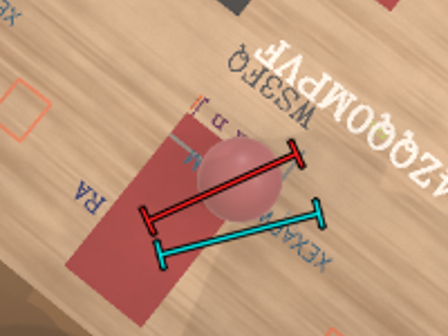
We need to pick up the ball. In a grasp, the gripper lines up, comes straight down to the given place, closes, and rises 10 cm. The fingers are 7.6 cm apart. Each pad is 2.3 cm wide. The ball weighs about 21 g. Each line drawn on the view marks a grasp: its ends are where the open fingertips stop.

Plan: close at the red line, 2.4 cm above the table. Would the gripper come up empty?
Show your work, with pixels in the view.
Open fingertips: [147, 221] and [296, 153]
Way in: clear.
The fingers overlap it by 1.7 cm from their tips.
Width at the pads: 3.8 cm
Once gripped, the pads press on it about 10° from head-on.
Weight: about 21 g
Center of mass: [240, 179], 0.1 cm horizontally from the middle of where it's gripped
The pads can hold that.
Answer: No
